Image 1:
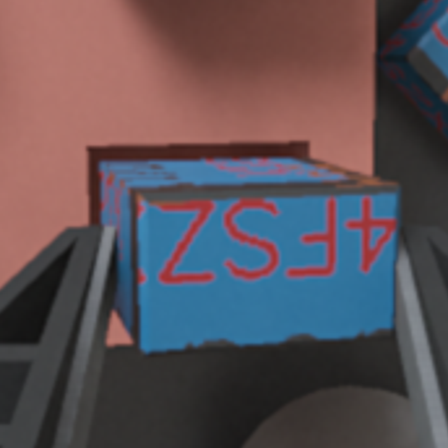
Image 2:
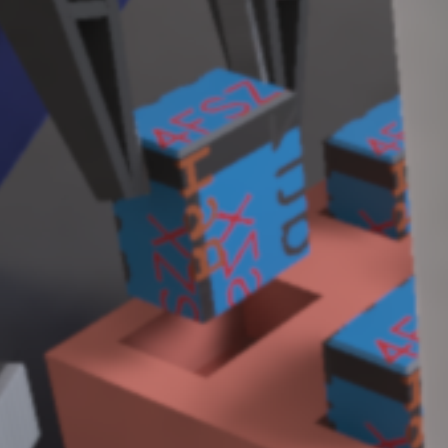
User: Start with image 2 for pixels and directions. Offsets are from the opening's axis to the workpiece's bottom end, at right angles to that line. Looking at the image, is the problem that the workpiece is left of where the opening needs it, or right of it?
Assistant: It's right of it.
